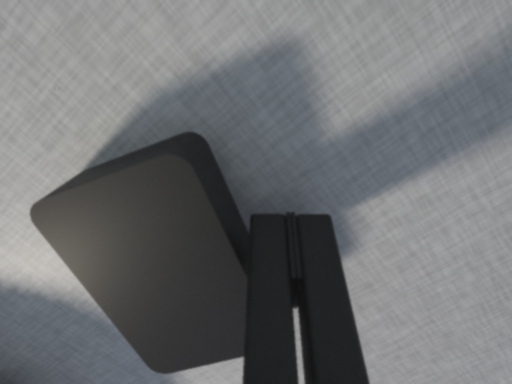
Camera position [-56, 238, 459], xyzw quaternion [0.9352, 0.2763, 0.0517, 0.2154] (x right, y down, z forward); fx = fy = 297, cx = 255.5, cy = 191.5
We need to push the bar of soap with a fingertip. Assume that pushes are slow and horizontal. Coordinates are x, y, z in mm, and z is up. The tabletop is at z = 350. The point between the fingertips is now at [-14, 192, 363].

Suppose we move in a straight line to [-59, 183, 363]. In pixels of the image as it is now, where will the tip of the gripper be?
[171, 186]

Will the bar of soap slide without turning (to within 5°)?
No

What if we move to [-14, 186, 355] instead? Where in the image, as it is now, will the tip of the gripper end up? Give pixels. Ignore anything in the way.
[279, 228]

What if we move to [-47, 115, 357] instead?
[135, 304]
